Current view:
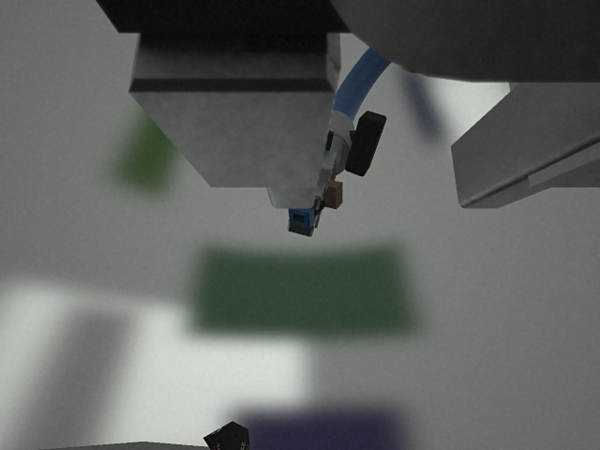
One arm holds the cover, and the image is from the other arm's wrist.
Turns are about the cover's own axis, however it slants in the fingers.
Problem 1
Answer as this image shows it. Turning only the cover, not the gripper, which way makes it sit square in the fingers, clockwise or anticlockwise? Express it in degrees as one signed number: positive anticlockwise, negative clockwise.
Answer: -16

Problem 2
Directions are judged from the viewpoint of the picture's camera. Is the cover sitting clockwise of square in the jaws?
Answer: no

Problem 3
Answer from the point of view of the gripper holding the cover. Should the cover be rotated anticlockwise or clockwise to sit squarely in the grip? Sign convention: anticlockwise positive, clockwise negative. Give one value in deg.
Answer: 16
